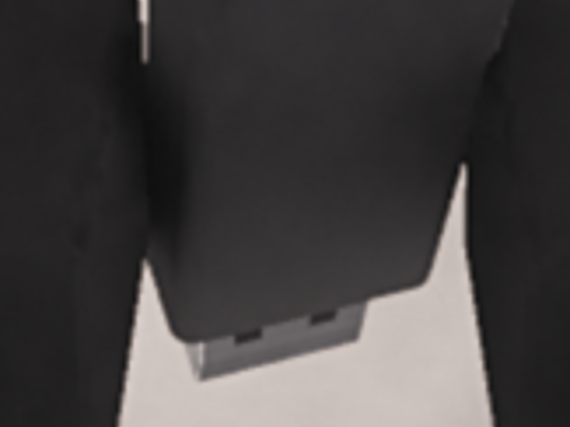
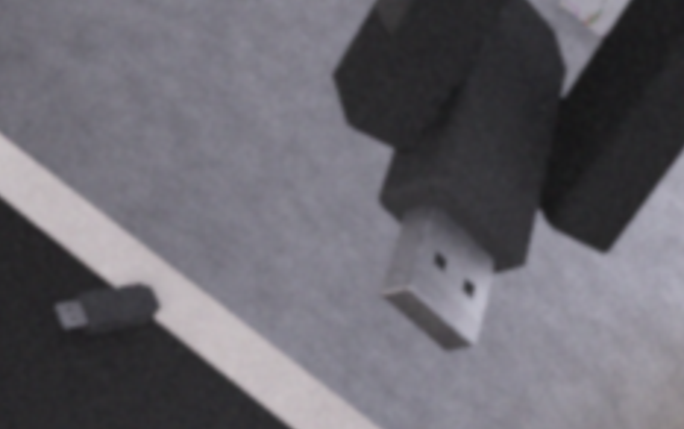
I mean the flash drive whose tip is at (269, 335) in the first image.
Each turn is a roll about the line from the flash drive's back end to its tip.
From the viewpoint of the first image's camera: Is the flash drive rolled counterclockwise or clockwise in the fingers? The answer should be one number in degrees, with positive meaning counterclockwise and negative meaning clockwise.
18
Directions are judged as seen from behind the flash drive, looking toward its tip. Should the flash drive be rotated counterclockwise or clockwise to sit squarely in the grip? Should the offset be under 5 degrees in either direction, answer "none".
clockwise
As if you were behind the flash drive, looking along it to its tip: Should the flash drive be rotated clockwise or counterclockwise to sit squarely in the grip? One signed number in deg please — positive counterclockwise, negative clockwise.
-18
